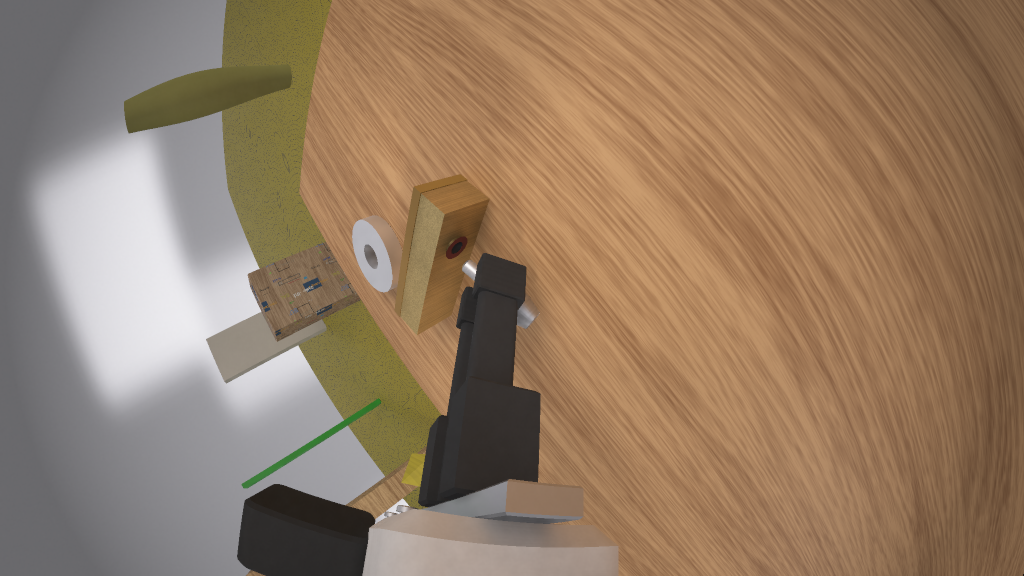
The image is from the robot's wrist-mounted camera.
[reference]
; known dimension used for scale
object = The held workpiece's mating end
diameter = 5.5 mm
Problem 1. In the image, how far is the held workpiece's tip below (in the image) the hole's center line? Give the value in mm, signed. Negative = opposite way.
2.4

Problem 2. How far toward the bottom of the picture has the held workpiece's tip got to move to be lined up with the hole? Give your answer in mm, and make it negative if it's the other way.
-2.4

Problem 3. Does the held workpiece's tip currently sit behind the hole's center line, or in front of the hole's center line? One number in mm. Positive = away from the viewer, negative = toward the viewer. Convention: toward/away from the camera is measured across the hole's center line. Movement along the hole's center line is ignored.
-0.6

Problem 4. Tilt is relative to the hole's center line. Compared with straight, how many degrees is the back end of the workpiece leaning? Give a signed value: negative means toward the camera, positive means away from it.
+8°

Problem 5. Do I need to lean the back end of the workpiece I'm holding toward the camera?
Yes.
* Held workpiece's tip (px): (465, 264)
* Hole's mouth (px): (456, 247)
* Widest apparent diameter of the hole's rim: 15 px
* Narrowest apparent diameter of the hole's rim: 7 px
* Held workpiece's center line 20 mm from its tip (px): (504, 297)
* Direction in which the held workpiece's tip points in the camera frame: [-0.76, -0.63, 0.17]
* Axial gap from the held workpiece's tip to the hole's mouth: 7.9 mm
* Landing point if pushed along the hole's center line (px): (452, 251)
